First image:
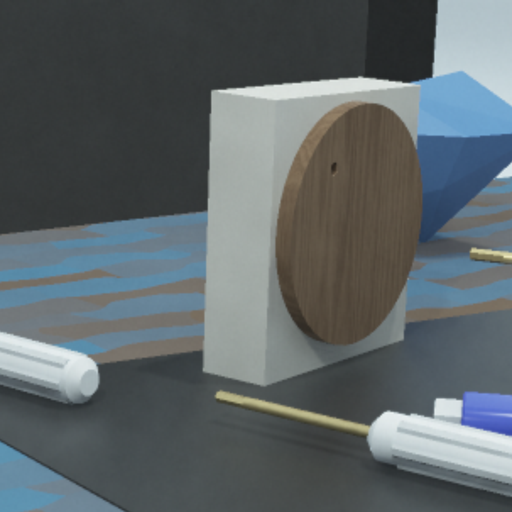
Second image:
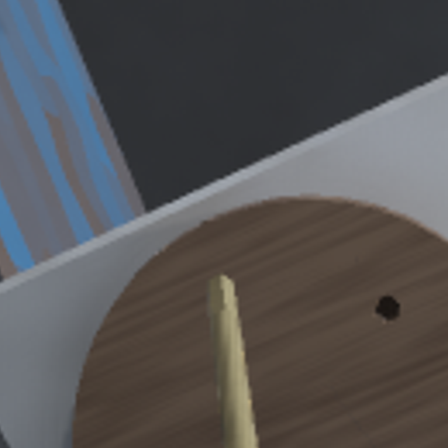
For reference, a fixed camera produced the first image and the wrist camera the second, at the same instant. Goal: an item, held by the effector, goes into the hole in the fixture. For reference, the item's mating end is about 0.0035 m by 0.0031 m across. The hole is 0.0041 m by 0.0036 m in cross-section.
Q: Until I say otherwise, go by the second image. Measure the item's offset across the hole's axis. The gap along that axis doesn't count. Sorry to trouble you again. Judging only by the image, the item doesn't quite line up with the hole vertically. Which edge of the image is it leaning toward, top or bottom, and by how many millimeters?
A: Top, 13 mm
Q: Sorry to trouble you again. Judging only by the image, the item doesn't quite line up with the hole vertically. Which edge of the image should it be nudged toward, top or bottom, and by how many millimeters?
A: Bottom, 13 mm
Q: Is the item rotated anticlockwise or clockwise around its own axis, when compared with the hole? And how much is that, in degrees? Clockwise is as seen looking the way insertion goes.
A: Unclear from this view: probably between 14.0 degrees clockwise and 22.0 degrees anticlockwise. I'd look again from closer, or from another side.
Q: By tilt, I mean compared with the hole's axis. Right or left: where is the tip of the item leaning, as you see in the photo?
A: left
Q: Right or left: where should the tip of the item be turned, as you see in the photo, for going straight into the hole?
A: right
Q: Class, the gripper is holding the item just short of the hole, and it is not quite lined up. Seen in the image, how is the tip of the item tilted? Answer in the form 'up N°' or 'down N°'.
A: up 15.5°
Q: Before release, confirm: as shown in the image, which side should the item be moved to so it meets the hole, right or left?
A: Right
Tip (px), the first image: (470, 254)
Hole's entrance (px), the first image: (334, 168)
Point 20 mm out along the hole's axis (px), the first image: (387, 177)
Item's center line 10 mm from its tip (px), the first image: (504, 257)
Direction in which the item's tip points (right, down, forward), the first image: [-0.97, -0.13, 0.22]
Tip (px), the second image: (219, 287)
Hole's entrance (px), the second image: (387, 309)
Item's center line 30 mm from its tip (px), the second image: (235, 408)
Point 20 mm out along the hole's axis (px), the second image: (389, 332)
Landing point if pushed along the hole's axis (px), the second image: (250, 221)
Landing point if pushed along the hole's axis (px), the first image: (295, 222)
